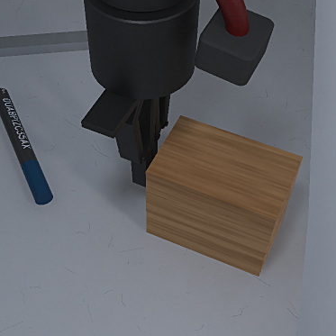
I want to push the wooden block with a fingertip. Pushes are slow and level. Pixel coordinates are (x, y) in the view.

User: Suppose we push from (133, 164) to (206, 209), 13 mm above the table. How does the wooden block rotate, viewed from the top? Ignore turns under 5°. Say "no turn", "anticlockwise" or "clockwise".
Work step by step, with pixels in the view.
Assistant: In the view, it goes mostly right.
The center of mass is at (220, 196). Projected to the push's height, it's at (216, 216).
The push's line passes through the center of mass.
Pushing right, through the center of mass, slides it with almost no turn.
Answer: no turn
